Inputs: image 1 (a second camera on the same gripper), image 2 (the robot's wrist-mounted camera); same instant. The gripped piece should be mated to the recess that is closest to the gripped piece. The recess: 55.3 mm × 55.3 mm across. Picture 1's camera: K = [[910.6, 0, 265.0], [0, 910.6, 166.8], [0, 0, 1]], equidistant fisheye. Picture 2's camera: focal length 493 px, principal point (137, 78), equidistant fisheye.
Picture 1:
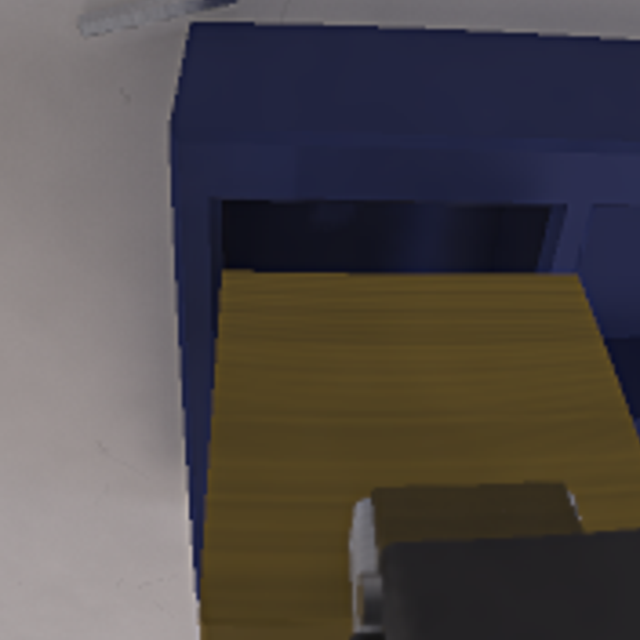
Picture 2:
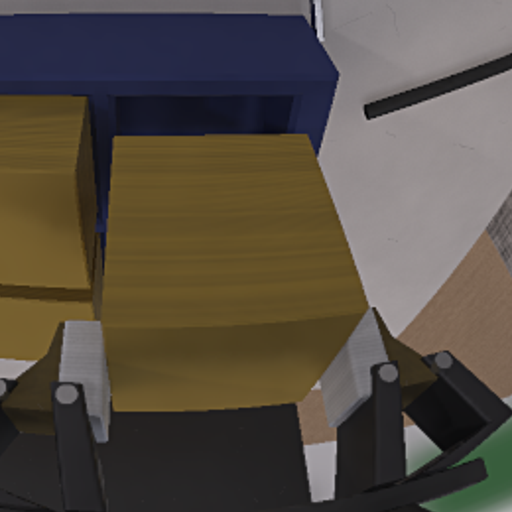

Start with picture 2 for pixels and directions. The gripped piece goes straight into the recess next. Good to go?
Yes. It's lined up and straight, so guide it straight in.
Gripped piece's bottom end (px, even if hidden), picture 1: (385, 395)
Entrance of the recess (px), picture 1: (376, 334)
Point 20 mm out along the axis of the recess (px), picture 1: (386, 417)
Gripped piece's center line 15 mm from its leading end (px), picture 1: (393, 464)
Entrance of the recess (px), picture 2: (200, 167)
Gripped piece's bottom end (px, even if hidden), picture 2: (204, 200)
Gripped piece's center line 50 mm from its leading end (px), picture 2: (221, 346)
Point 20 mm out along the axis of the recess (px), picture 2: (206, 212)
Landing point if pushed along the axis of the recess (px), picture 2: (200, 168)
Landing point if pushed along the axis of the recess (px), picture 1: (378, 335)
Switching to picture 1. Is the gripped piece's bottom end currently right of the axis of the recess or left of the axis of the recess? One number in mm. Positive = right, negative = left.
0
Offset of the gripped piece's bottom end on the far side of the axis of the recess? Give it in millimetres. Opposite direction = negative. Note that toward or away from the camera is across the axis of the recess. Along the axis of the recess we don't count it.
0
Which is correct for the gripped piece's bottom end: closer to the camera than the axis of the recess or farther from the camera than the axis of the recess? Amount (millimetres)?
0 mm
